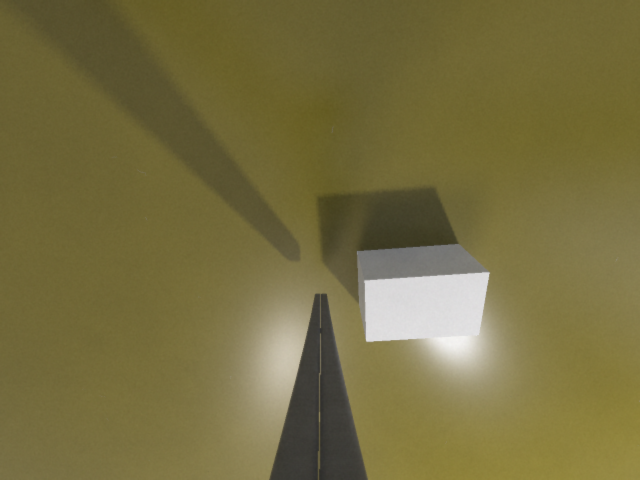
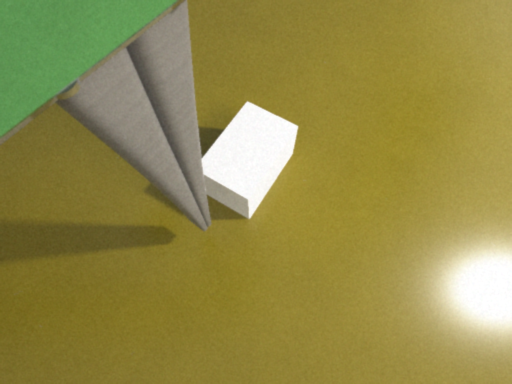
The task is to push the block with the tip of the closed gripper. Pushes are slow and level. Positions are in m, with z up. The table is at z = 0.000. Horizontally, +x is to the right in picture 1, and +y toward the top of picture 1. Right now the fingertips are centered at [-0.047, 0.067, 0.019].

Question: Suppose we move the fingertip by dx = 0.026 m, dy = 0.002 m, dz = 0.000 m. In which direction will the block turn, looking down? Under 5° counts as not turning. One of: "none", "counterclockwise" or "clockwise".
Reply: none
